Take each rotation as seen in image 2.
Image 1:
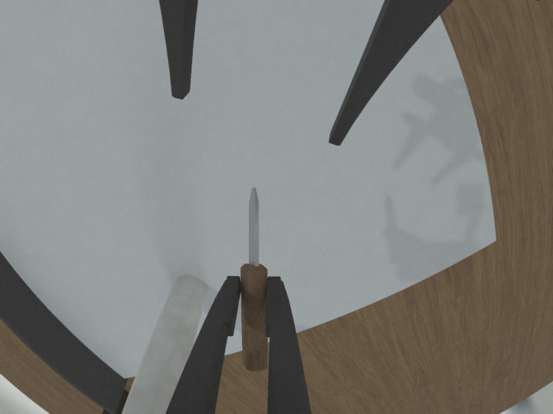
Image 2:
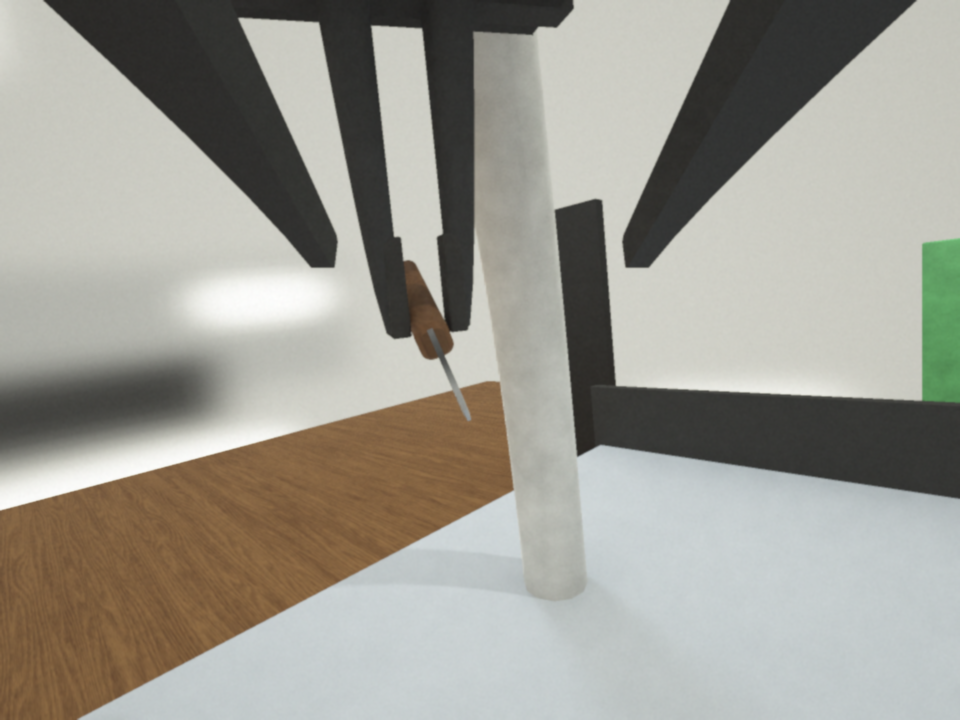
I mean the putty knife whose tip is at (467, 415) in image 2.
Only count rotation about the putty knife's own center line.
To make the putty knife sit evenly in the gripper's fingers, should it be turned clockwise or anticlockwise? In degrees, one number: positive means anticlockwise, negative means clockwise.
-19

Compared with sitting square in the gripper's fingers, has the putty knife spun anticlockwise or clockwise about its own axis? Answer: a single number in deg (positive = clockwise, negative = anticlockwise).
-19
